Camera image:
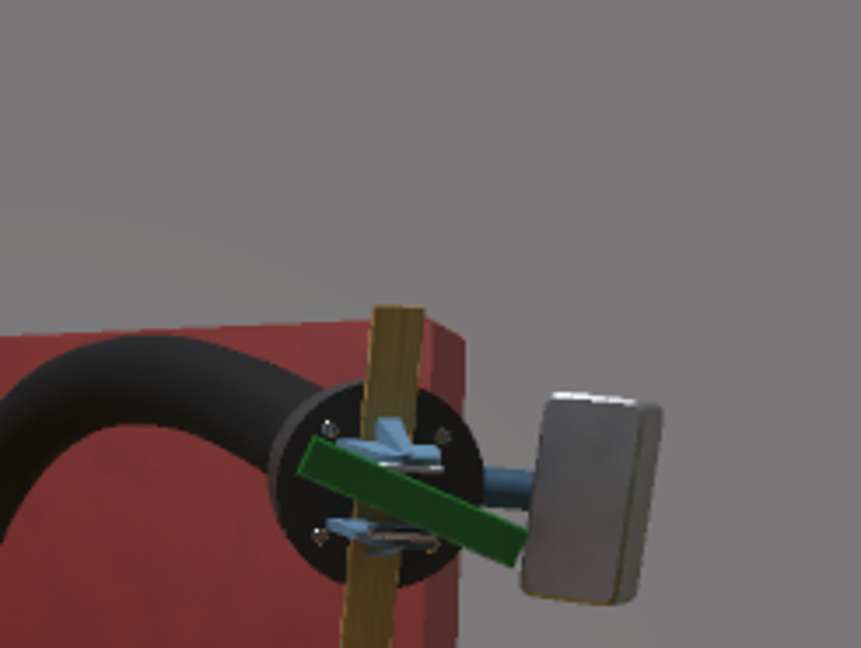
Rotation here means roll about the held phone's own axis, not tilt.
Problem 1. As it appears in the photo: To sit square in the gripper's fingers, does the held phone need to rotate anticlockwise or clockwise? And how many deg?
19° anticlockwise
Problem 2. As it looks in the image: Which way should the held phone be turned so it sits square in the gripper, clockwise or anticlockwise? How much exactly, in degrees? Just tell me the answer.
19° anticlockwise
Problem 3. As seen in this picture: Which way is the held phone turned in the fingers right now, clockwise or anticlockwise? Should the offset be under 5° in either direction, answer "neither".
Clockwise
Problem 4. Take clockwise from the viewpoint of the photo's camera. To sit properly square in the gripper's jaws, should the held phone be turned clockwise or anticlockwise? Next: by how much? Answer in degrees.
19° anticlockwise
